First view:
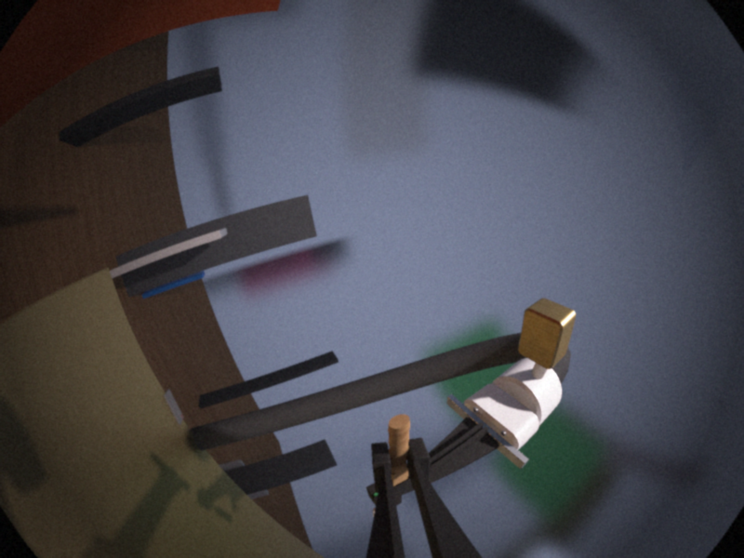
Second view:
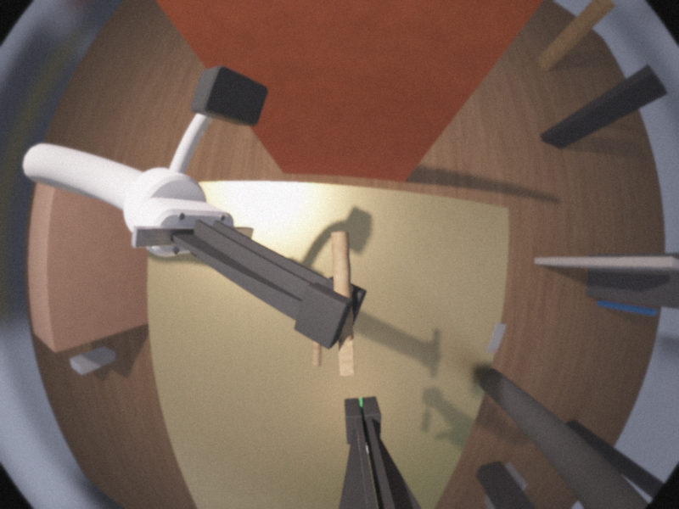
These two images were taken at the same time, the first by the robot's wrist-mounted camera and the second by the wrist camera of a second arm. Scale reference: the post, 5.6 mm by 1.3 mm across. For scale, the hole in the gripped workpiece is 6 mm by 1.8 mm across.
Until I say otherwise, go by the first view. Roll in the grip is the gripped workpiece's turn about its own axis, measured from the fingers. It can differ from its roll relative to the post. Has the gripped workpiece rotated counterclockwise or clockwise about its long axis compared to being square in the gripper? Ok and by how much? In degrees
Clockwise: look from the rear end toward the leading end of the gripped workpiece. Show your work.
Across its leading end, its midline runs from (390, 482) to (405, 474)
Square in the fingers, that would run from (389, 479) to (406, 477)
So it's rolled about 25° counterclockwise
Answer: counterclockwise, 25°
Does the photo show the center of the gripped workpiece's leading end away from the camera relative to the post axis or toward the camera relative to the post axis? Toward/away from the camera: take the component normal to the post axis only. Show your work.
The first view: leading end at (397, 478), post at (377, 492)
The second view: leading end at (346, 370), post at (360, 399)
Let g be the gap along the axis, d the offset away from the first view's camera, and s the offset to the right in the first view
s ≈ 13.3 mm
In the first view it looks 7.6 mm out along the axis: 0.36 g + 0.93 d - 0.08 s = 7.6
In the second view it looks 14.7 mm out along the axis: 0.8 g - 0.24 d - 0.56 s = 14.7
Solving: g = 27.3 mm, d = -1.3 mm
Answer: toward
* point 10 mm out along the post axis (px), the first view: (377, 487)
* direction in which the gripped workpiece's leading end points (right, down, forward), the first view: [0.06, 0.91, 0.40]
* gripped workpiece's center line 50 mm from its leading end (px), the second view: (341, 267)
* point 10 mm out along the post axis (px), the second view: (360, 385)
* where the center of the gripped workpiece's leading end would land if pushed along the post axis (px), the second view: (348, 412)
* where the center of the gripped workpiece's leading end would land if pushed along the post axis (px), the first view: (397, 493)
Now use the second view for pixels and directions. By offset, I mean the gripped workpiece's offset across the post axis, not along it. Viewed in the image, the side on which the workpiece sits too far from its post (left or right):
Left
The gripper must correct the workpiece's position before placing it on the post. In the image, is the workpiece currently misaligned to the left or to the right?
To the left
